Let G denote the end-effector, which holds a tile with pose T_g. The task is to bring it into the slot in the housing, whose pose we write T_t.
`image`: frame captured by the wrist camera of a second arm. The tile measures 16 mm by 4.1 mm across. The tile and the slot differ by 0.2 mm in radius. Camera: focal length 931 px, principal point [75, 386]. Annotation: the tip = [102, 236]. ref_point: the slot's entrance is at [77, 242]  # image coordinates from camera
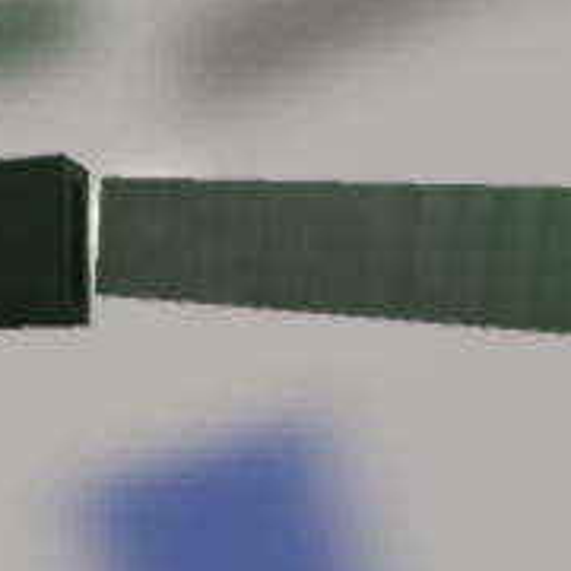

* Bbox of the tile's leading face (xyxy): [93, 176, 111, 295]
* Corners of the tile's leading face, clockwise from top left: [99, 176], [111, 178], [106, 293], [93, 295]
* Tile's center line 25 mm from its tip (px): [281, 245]
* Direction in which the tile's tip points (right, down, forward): [-0.89, -0.12, 0.44]
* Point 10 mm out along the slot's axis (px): [147, 238]
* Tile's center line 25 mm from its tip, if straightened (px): [286, 224]
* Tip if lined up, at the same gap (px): [98, 241]
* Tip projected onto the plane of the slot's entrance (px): [81, 237]

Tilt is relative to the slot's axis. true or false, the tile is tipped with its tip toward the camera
false

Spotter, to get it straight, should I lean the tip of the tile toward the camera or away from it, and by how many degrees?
Toward the camera, 6°

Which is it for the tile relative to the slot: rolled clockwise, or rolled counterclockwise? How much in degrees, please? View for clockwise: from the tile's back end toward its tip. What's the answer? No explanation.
8° counterclockwise

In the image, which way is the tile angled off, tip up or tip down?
Tip up

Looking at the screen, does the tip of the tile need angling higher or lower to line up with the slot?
Lower
